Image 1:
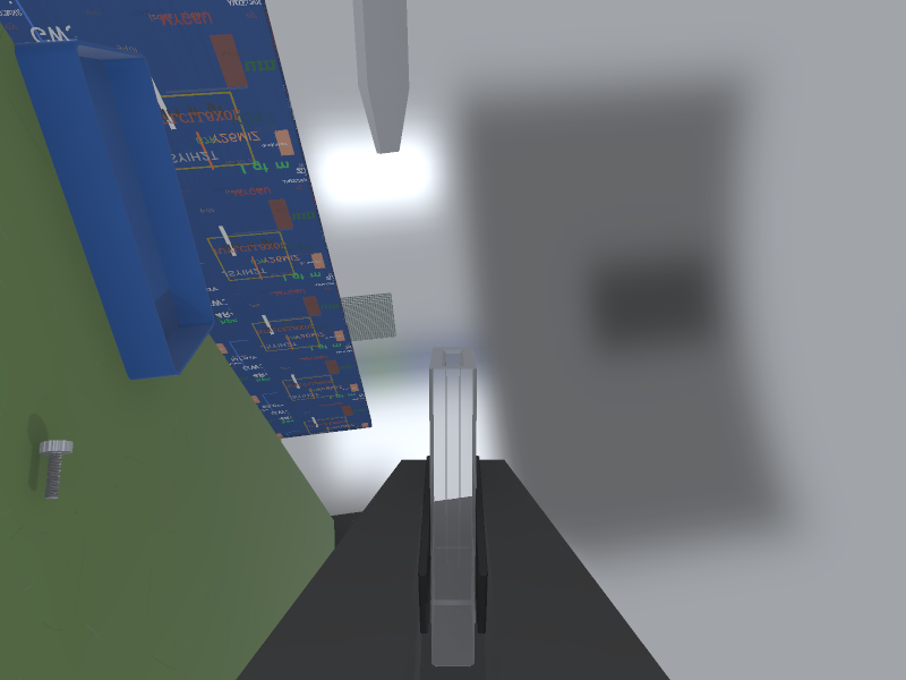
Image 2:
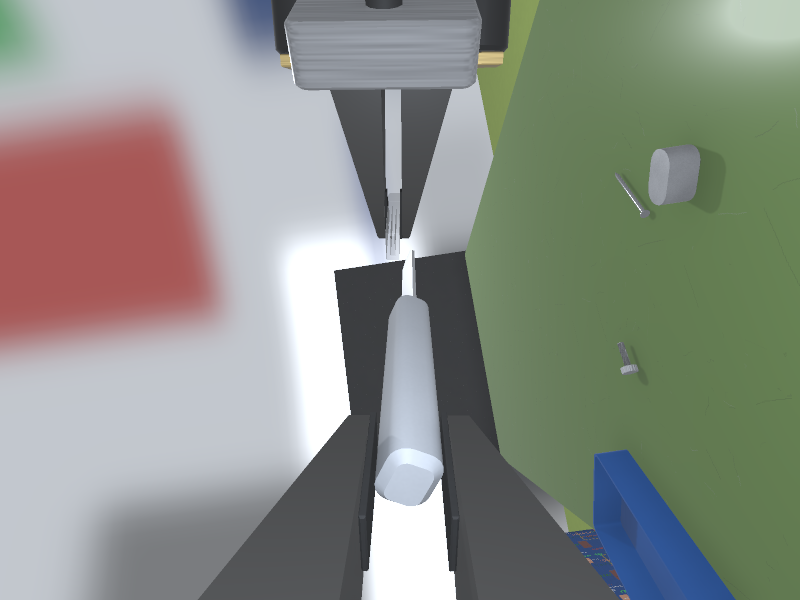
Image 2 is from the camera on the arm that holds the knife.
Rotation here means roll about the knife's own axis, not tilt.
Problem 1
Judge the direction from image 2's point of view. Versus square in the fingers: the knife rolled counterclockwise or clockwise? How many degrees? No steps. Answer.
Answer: 24° clockwise
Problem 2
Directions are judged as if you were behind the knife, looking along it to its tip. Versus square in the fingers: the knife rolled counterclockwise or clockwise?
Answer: Clockwise
